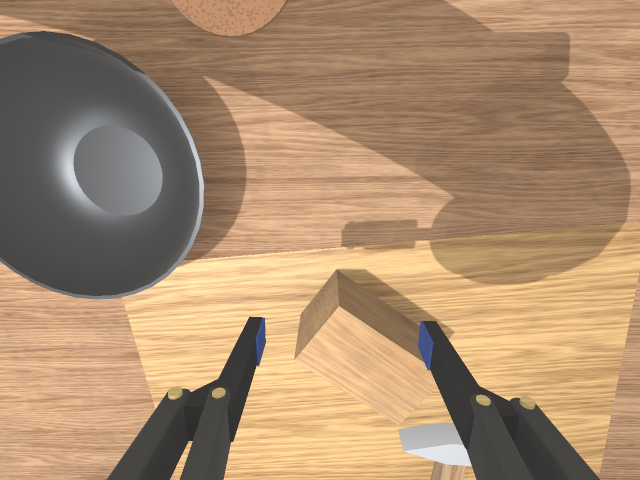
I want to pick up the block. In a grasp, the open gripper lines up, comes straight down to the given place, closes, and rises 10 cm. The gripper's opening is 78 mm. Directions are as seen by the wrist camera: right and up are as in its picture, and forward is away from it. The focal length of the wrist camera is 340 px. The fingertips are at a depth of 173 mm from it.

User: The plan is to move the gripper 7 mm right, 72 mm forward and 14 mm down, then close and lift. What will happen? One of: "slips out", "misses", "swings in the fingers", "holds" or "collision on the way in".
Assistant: misses
